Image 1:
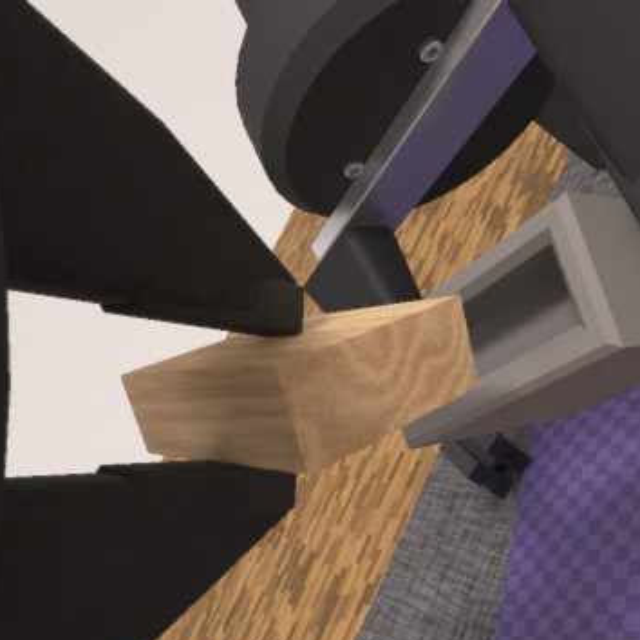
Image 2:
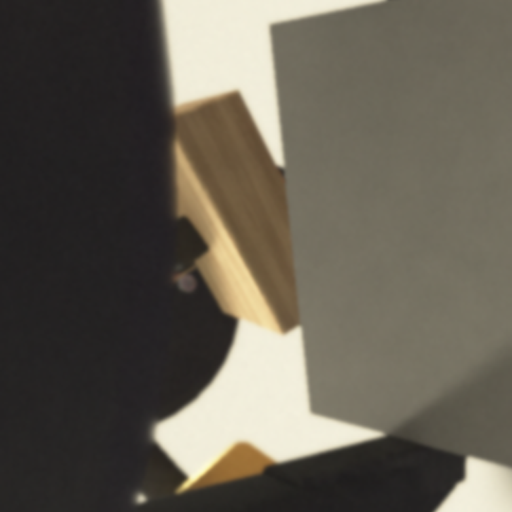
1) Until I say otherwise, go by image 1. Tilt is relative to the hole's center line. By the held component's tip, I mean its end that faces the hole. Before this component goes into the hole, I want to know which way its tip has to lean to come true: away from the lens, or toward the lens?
Toward the lens

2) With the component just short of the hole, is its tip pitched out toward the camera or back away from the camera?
Back away from the camera

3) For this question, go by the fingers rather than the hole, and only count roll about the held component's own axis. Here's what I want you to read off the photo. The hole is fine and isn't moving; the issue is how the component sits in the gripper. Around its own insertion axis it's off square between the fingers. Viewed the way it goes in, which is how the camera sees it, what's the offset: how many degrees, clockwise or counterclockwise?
2 degrees counterclockwise

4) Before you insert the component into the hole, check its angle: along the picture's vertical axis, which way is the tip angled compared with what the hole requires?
Up

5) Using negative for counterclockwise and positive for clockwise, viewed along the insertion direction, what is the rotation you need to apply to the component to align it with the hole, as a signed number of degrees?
-21°

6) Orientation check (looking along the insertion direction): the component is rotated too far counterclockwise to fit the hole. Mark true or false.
False

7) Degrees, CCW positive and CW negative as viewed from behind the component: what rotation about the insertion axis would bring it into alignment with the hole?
21°
